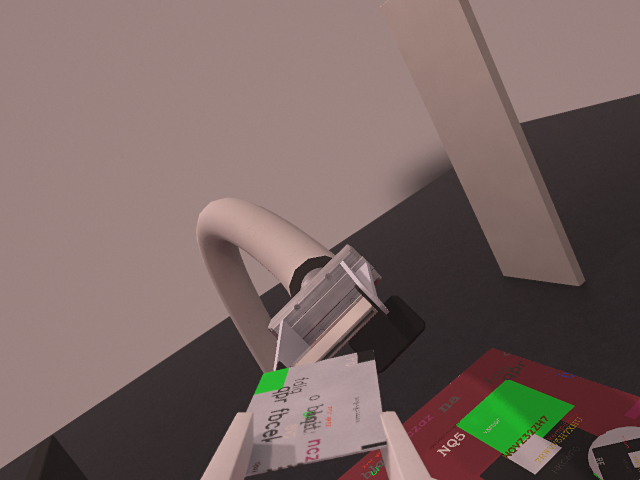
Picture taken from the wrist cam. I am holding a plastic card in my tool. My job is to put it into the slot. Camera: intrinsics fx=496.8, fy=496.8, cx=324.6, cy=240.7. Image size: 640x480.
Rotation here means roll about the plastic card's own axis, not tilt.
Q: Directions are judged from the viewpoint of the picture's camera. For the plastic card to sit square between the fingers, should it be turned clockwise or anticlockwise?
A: clockwise
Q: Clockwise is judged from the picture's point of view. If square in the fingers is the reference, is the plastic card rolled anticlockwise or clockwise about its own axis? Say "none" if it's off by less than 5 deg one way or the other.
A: anticlockwise
